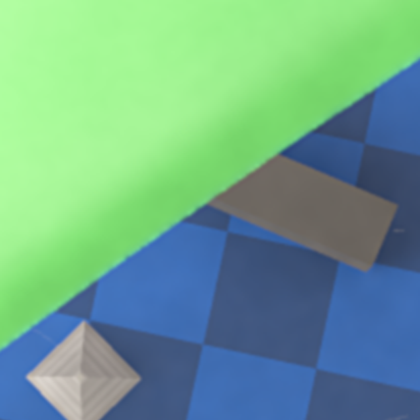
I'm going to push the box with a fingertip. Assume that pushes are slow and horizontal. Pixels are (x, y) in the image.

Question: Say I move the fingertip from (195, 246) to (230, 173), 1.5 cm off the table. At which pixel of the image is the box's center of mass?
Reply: (297, 203)

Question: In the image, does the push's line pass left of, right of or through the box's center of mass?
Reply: Left of it

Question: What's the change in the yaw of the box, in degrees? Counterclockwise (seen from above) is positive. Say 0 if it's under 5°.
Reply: -24
